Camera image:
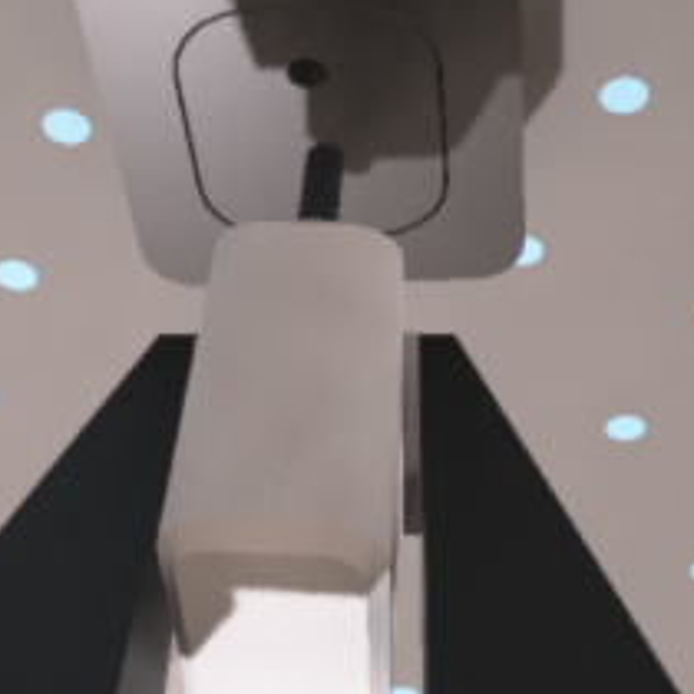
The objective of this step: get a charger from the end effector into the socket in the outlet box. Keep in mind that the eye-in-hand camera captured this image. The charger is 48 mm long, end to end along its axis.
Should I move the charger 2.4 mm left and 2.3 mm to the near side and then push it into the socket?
No. Roll the charger 3.6 degrees counterclockwise, as seen from its back end. Then make that move, and guide it straight in.
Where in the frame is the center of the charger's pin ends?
(328, 209)
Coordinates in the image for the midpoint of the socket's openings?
(315, 130)
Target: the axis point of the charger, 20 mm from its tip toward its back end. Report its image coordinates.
(311, 364)
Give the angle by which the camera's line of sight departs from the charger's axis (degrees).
50.8
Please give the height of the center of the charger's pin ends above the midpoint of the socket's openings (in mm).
10.1
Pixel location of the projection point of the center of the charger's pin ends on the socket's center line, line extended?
(308, 194)
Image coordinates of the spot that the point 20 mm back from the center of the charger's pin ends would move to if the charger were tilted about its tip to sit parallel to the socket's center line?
(316, 363)
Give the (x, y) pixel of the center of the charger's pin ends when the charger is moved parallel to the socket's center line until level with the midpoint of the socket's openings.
(333, 144)
